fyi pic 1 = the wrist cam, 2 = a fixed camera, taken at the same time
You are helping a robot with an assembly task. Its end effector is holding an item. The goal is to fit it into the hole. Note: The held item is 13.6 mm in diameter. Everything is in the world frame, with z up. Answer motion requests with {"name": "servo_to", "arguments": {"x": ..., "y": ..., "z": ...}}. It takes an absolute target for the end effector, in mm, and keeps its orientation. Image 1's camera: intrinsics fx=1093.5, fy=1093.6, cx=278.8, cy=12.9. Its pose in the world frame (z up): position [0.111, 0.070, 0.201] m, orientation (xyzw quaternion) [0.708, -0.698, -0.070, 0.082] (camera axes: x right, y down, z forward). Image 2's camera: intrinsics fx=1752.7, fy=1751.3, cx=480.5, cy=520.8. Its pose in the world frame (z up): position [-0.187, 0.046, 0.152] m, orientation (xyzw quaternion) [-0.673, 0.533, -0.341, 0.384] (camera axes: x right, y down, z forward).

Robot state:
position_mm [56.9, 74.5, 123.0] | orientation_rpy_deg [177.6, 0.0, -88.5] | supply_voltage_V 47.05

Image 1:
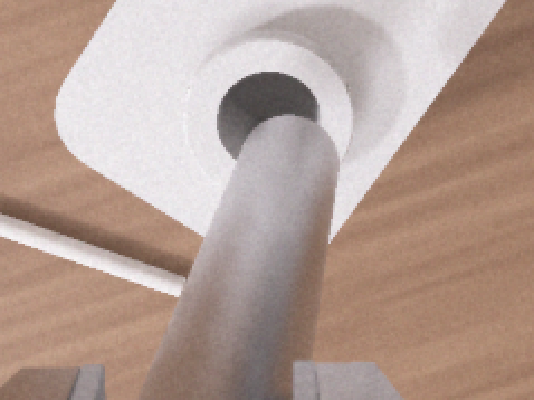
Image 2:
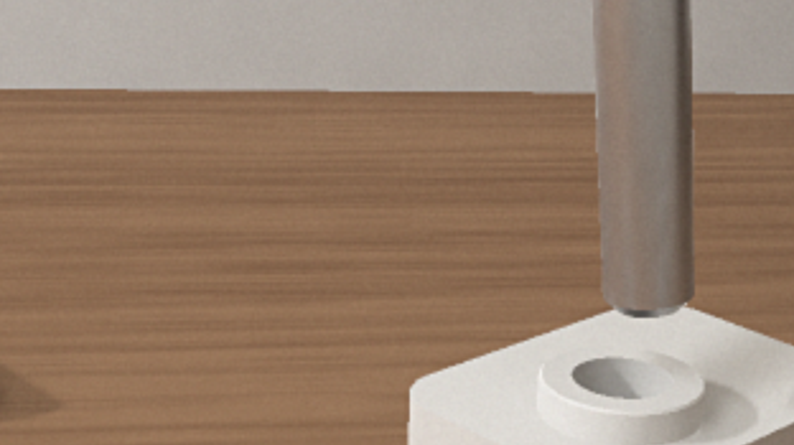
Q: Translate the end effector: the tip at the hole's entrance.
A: {"name": "servo_to", "arguments": {"x": 58.1, "y": 77.5, "z": 110.6}}

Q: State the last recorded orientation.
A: [177.6, 0.0, -88.5]
